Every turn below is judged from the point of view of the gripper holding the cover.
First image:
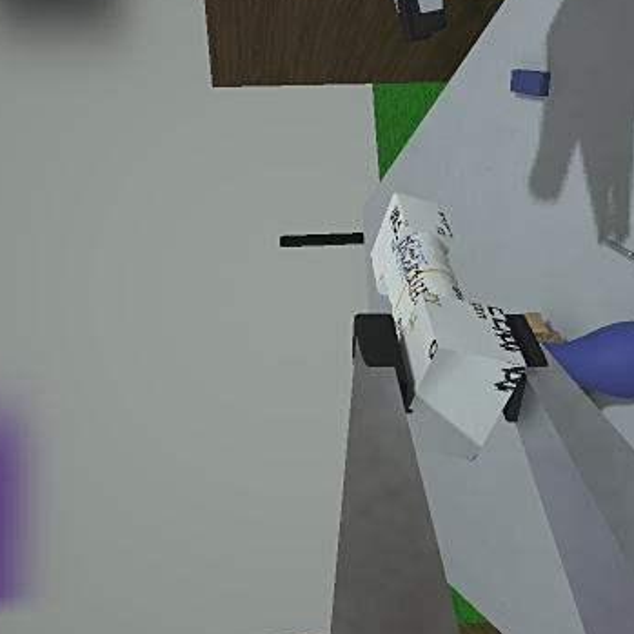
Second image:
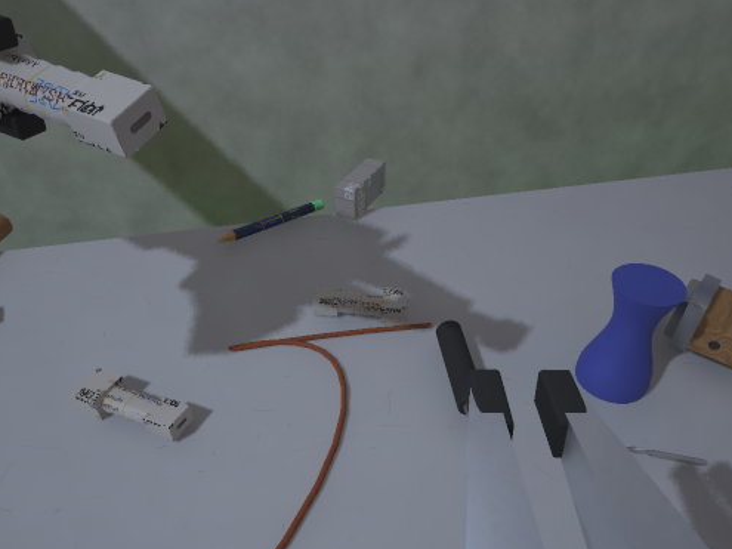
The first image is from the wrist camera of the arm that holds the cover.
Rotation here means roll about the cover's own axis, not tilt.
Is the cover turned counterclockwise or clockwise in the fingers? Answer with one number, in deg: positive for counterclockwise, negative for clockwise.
-14
